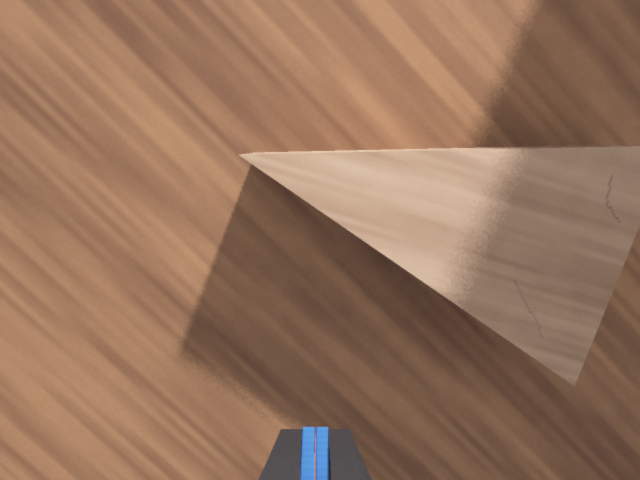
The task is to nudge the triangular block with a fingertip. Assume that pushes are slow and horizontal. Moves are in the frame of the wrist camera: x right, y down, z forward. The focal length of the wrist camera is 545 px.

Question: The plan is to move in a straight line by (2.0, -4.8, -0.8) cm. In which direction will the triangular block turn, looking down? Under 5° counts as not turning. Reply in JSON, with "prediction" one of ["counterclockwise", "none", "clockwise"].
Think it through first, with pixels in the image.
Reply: The push goes from (315, 445) to (432, 174).
In the image, it goes mostly up.
The center of mass is at (475, 222).
The push's line passes left of the center of mass.
Pushing up, left of the center of mass, turns it clockwise.
Answer: {"prediction": "clockwise"}

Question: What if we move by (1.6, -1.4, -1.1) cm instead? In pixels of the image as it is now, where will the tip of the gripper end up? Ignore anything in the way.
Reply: (411, 382)
